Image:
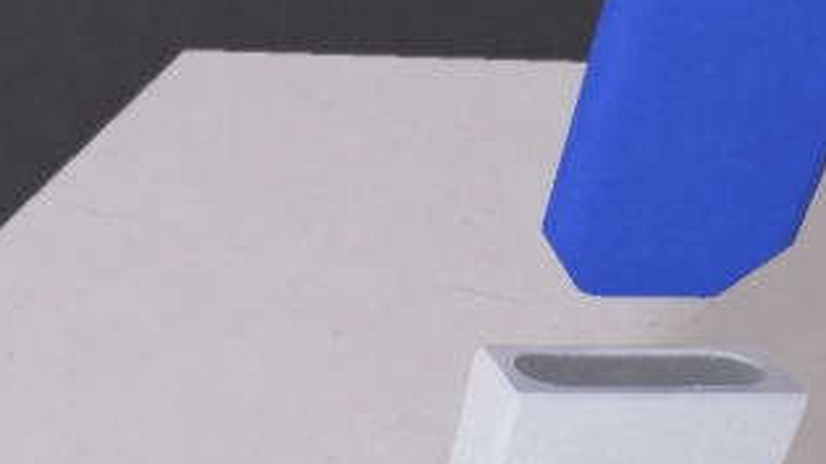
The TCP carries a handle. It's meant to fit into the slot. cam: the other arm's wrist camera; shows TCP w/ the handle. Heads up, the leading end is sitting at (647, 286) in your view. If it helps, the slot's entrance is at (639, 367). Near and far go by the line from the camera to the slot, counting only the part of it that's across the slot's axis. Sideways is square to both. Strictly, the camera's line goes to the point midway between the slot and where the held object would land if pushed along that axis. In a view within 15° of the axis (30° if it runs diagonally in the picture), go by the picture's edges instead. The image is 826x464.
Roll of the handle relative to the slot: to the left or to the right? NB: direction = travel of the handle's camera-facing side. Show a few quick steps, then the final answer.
Across its leading end, its midline runs from (574, 285) to (721, 287)
Matched to the slot, that would run from (576, 289) to (719, 283)
So it's rolled about 5° to the left
Answer: Left
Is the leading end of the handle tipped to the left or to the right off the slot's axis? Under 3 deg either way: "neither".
neither
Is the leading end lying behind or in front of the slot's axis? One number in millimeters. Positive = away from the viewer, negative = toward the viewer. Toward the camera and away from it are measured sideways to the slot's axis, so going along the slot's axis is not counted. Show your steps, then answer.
Leading end at (647, 286), slot at (639, 367)
Gap along the axis ≈ 5.0 mm
Pushed straight in, it lands at (626, 353)
Its miss has a component of 12.1 px away from the viewer
Scale that way ≈ 5.37 px/mm
Offset = 12.1 / 5.37 = 2.3 mm
Answer: 2.3
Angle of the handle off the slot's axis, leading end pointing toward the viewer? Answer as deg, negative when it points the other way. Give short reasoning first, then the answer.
If it were straight, the handle would be seen about 71° from end-on
It's seen about 63° from end-on
Its back end leans 71 - 63 = 8° toward the viewer, so its leading end points away from the viewer
Answer: -8
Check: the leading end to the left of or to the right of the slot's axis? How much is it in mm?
Left, 1.1 mm
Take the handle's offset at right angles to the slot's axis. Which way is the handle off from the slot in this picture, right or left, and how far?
Left, 1.1 mm
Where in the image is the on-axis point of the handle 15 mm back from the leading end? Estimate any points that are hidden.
(725, 66)
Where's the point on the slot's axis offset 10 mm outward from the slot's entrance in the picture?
(684, 225)
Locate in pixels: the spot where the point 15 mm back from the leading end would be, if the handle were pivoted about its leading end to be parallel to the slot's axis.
(719, 54)
